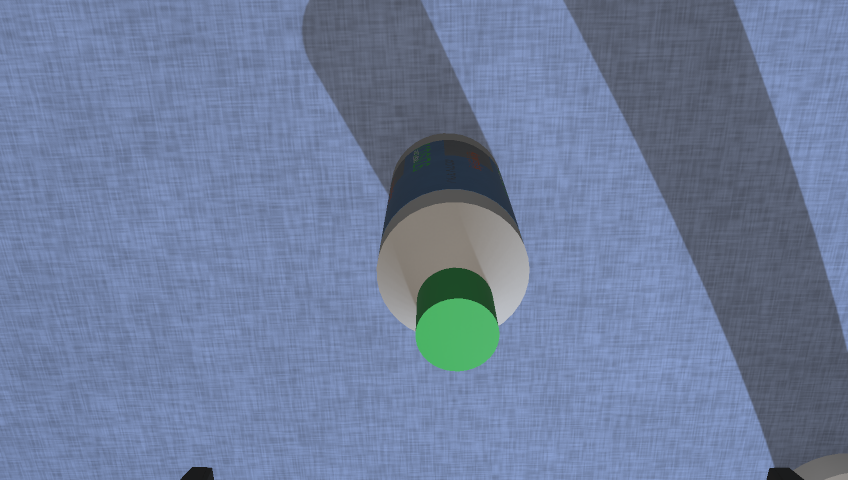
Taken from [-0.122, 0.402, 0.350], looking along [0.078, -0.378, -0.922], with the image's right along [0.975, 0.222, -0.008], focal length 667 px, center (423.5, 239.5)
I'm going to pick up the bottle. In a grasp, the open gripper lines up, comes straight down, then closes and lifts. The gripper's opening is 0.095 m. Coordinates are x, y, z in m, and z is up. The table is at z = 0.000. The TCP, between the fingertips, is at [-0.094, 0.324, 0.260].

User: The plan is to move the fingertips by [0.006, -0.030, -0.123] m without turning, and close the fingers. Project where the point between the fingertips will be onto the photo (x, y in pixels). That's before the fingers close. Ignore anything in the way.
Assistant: [455, 301]

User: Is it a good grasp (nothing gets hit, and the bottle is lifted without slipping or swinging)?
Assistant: Yes

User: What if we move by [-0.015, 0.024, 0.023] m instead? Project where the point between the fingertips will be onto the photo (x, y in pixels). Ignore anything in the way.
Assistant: [438, 441]

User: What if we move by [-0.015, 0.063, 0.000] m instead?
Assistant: [502, 97]

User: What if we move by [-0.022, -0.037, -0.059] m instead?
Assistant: [358, 413]

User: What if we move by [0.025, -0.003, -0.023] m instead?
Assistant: [591, 432]

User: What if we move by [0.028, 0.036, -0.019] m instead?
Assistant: [682, 280]

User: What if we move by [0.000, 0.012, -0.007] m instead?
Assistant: [502, 396]
